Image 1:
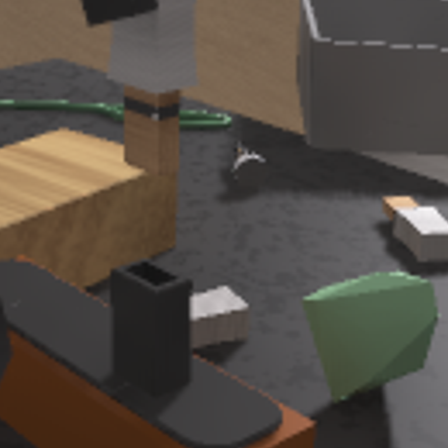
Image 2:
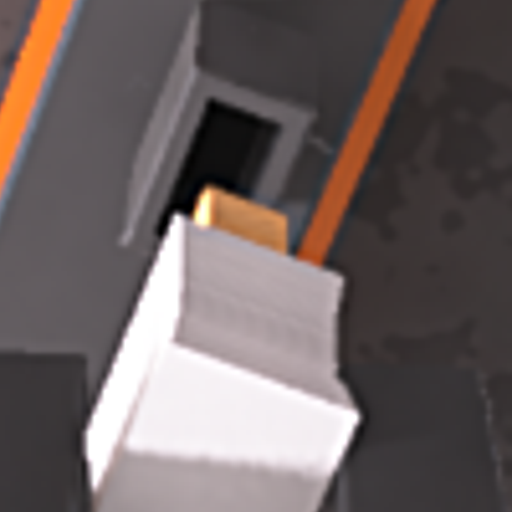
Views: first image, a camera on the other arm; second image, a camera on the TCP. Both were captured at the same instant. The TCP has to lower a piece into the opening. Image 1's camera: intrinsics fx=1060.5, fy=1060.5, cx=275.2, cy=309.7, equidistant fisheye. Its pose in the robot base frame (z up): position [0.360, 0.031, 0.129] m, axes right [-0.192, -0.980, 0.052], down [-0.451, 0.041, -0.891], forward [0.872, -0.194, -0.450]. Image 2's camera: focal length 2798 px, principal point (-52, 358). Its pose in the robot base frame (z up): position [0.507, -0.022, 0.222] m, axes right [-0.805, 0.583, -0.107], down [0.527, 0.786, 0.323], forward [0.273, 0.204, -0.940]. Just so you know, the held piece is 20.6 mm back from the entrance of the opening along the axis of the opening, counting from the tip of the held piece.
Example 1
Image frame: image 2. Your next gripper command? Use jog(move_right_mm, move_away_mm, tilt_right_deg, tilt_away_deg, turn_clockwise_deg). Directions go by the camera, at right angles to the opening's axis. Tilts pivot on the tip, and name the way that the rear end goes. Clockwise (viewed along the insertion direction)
jog(-0.2, 0.2, 0, 0, 0)
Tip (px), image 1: (151, 167)
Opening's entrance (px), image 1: (150, 273)
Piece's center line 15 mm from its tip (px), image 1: (152, 84)
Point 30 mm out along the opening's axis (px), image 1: (151, 115)
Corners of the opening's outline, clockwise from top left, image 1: (123, 268), (145, 261), (179, 278), (156, 286)
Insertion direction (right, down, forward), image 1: [-0.05, 0.89, 0.45]
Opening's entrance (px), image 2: (218, 179)
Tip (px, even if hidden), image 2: (216, 271)
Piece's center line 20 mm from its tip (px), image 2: (212, 387)
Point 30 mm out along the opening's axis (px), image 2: (209, 324)
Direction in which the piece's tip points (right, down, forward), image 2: [0.10, -0.33, 0.94]
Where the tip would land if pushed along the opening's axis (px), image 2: (222, 177)
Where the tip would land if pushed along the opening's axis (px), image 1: (151, 274)
